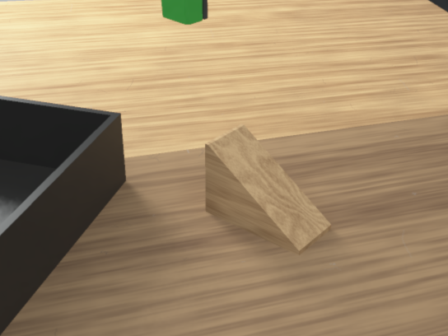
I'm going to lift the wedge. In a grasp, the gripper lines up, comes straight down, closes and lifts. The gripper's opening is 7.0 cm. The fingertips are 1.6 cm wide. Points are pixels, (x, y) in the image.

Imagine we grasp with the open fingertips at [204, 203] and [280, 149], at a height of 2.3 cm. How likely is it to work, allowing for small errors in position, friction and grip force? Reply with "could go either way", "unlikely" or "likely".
likely
